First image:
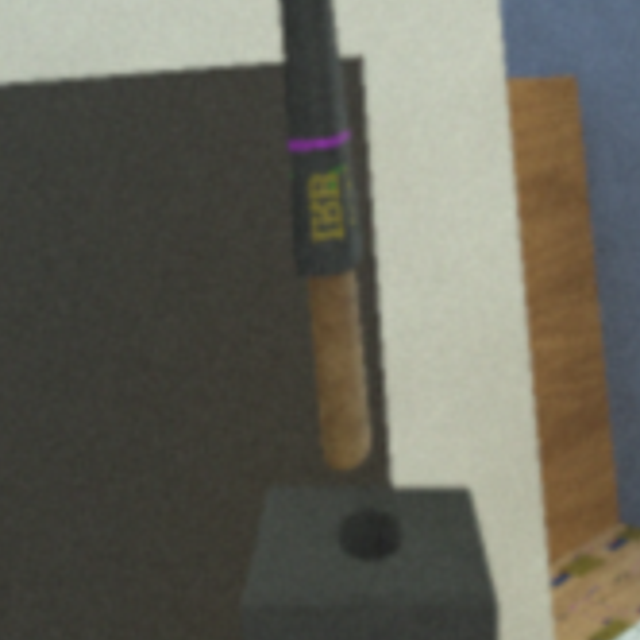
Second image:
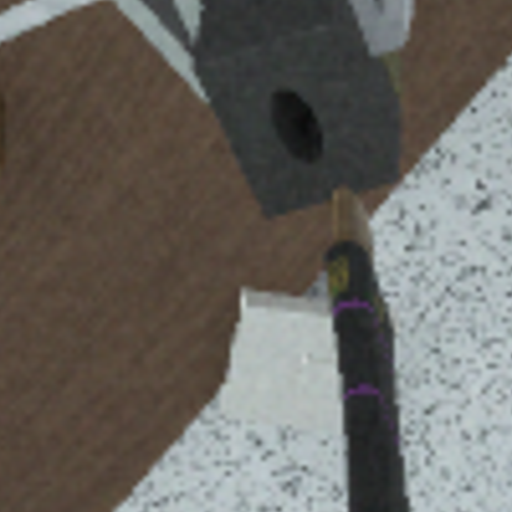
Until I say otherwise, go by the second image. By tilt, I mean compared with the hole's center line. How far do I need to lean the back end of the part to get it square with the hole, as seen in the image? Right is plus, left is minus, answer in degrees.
-5°
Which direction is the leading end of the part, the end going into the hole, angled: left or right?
left
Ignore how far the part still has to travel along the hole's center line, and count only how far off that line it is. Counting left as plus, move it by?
6.1 mm
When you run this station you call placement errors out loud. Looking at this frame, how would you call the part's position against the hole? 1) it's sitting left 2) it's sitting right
2
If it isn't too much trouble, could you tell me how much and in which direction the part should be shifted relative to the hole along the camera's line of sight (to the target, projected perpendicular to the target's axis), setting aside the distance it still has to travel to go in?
9.4 mm toward the camera
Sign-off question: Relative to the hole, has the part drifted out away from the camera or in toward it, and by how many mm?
Out away from the camera, 9.4 mm
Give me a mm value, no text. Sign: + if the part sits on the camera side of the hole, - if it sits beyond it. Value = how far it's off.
-9.4
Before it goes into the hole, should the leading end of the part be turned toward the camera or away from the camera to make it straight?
toward
